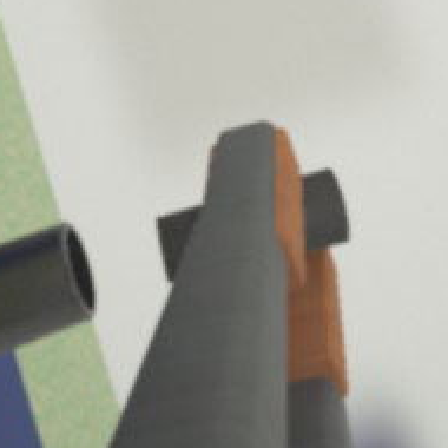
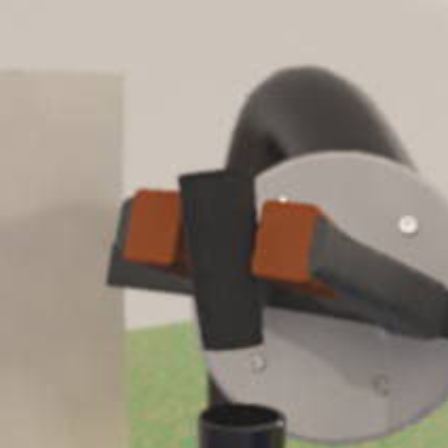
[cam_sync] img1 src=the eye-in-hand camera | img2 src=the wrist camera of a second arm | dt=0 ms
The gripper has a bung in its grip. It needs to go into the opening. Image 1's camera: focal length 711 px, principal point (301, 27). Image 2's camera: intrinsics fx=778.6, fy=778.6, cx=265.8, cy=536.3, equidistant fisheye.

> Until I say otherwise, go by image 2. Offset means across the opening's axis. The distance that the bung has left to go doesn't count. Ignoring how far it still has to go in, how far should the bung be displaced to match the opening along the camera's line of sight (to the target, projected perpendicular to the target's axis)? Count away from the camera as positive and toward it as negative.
-1 mm
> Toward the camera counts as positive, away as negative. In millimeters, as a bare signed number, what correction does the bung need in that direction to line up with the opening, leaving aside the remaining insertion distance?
1
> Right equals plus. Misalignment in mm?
-2 mm
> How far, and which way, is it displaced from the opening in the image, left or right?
2 mm left
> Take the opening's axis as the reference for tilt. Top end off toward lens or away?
away
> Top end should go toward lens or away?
toward
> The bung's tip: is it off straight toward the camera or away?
Toward, by 2°.
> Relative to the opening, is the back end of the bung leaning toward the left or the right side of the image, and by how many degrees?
Toward the left side, 7 degrees
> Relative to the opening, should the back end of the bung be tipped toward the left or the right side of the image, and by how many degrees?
Toward the right side, 7 degrees
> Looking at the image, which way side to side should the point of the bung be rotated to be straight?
Left
